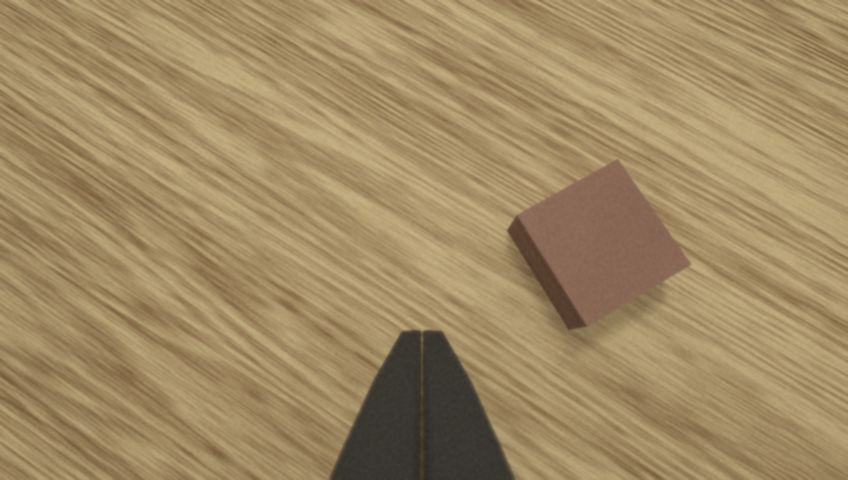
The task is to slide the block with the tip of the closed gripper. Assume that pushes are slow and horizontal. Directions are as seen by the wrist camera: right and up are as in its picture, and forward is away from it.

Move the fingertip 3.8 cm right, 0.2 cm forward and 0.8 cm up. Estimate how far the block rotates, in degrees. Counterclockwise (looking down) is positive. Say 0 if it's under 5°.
19

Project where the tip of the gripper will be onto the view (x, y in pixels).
(581, 307)

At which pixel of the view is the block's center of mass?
(592, 246)

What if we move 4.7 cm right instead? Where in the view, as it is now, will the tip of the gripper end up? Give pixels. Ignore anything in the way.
(625, 344)
